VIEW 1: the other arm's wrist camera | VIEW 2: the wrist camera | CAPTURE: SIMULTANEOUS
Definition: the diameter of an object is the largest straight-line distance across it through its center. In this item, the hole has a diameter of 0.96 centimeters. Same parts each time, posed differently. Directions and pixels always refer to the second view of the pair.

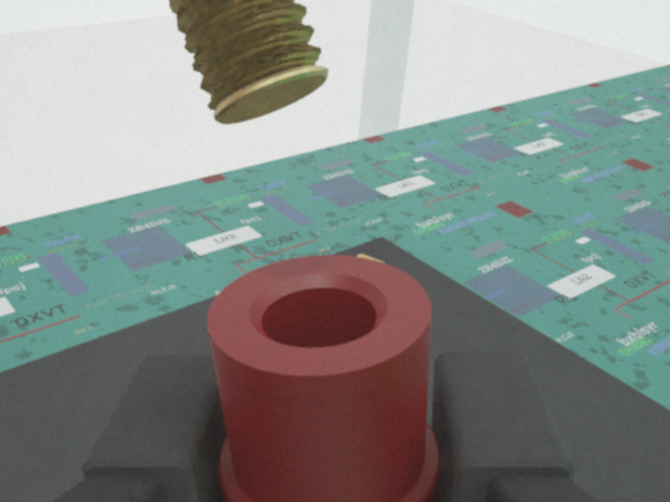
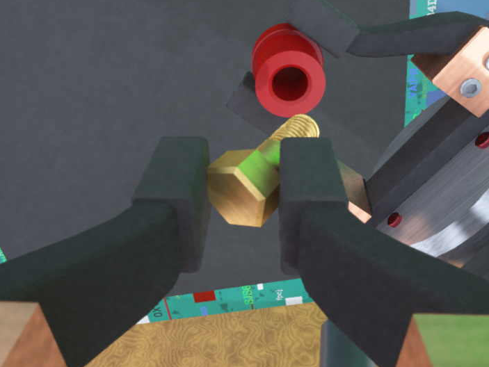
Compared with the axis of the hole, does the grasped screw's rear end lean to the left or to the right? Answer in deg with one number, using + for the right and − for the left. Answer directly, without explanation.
-31
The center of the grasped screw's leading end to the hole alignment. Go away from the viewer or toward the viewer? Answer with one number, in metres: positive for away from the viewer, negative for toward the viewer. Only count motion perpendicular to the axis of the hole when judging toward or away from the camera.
-0.0040

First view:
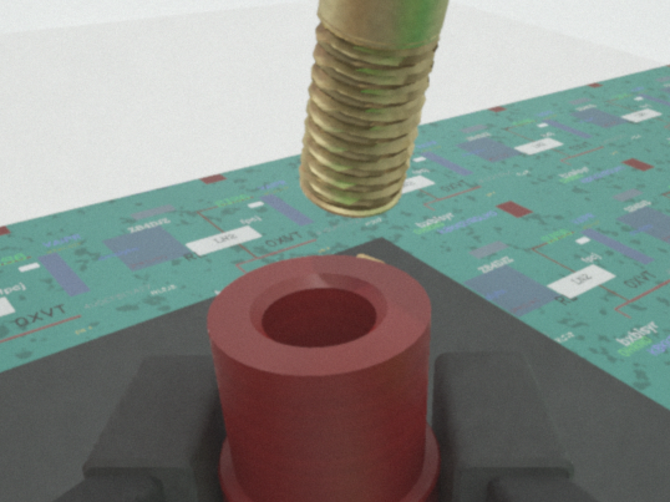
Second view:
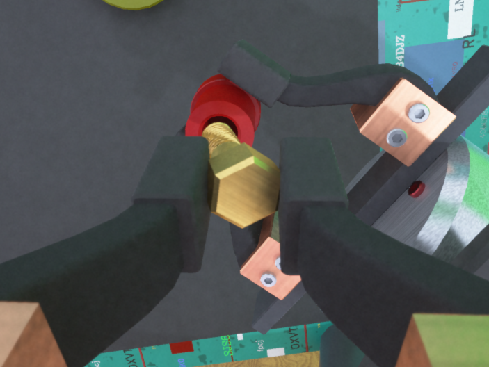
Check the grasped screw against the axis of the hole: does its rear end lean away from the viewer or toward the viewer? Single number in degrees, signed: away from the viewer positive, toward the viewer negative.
-6
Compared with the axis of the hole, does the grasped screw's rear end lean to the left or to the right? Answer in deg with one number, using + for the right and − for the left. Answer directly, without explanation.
16
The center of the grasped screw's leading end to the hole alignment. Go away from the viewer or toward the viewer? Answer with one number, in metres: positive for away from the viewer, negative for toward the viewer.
0.0032

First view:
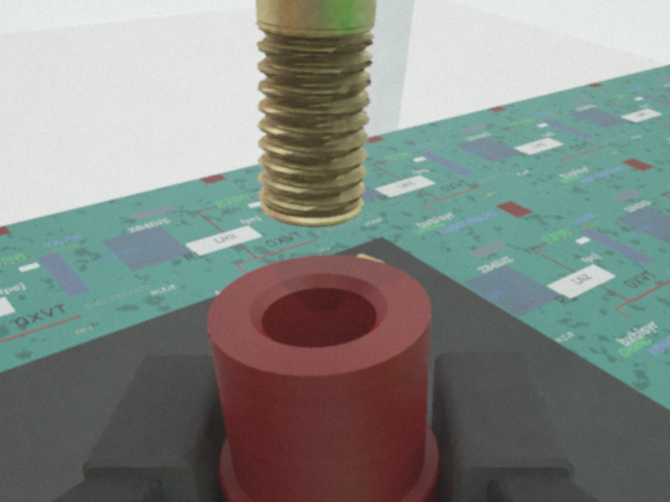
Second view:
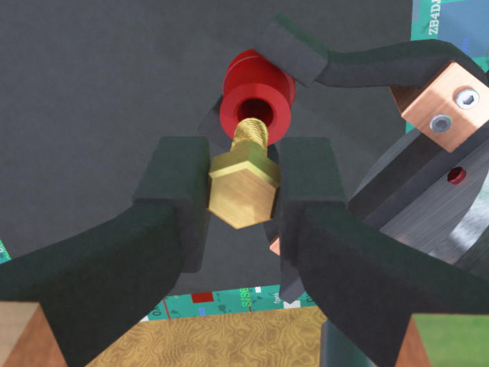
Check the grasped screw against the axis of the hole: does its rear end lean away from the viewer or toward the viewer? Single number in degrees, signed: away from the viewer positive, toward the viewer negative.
-5
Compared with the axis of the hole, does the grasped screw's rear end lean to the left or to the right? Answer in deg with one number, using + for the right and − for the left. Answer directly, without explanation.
0
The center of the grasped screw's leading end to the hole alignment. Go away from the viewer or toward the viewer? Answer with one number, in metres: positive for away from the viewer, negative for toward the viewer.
0.0001

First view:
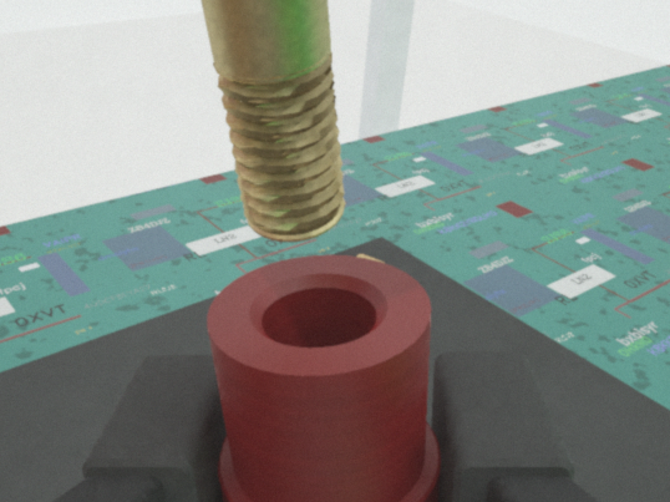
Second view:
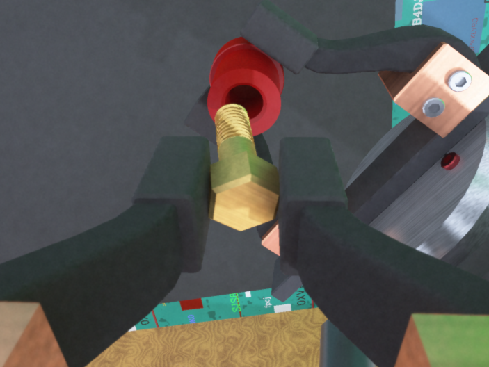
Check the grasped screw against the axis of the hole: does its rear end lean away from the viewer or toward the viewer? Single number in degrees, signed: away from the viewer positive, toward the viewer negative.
6
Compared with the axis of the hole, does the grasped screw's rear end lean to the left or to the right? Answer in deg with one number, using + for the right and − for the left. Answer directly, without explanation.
10
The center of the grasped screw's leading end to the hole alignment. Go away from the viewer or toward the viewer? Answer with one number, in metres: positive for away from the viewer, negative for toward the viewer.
-0.0004
